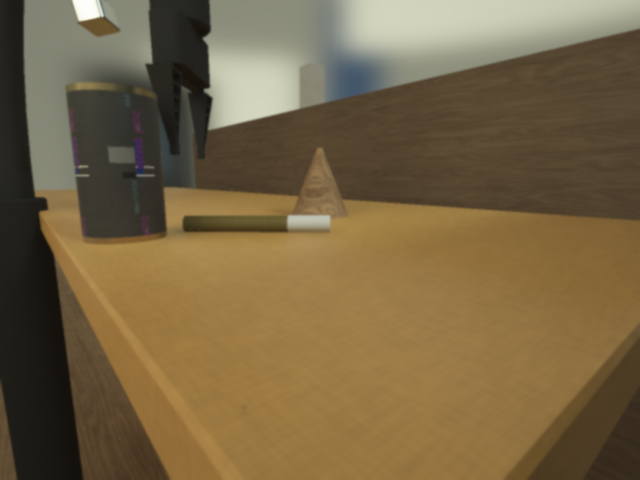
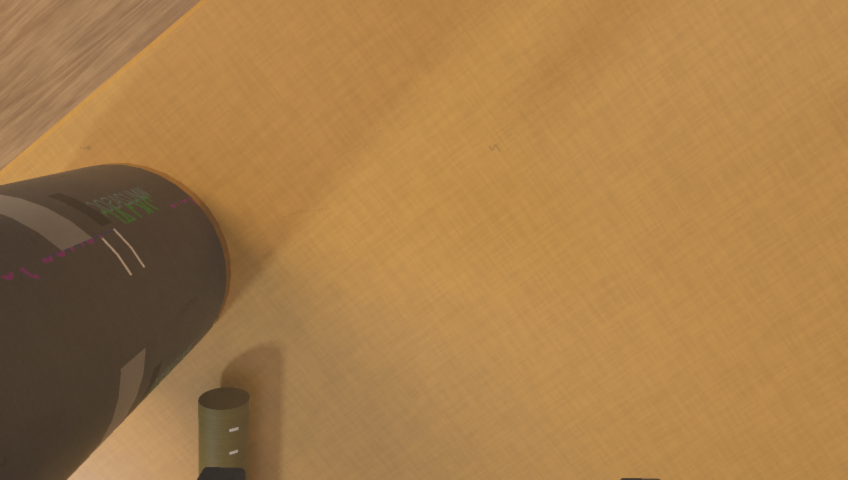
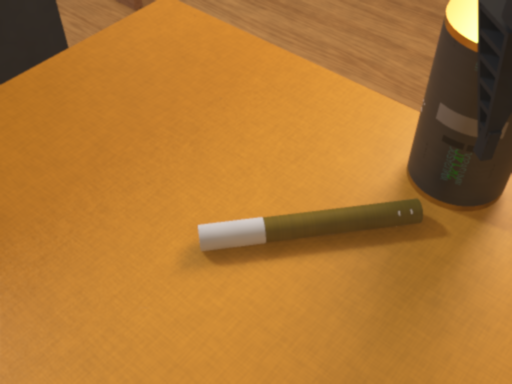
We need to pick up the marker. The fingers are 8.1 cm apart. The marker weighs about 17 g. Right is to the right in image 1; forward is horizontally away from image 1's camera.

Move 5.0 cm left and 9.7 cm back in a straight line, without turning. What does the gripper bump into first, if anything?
The can
